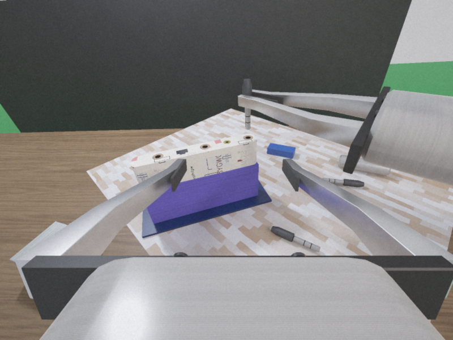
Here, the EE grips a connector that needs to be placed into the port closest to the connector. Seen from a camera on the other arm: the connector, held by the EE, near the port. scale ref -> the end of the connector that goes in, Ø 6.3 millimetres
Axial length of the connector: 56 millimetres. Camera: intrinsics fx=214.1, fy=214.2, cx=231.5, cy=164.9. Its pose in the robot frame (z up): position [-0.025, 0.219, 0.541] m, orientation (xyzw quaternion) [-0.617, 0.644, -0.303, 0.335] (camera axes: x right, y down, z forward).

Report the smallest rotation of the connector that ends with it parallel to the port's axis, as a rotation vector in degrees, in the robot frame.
[0, 0, 0]
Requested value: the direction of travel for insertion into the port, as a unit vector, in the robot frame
[0.00, 0.00, -1.00]
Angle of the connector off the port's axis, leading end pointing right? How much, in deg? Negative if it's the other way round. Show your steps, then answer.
Leading end at [248, 129]
50 mm back along its center line: [247, 85]
If it were straight, that would be at [247, 86]
The difference has a component of 0.3 px left
At about 0.95 px/mm, that's 0.3 / 0.95 = 0.3 mm
Its back end leans asin(0.3 / 50) = 0° that way
Answer: 0
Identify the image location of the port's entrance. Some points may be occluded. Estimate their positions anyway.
[248, 137]
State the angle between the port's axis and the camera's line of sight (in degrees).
61°
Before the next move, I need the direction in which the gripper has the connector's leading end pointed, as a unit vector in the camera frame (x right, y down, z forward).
[0.06, 0.81, 0.59]
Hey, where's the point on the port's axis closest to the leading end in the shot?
[247, 128]
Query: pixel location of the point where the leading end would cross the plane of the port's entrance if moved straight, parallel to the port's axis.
[248, 137]
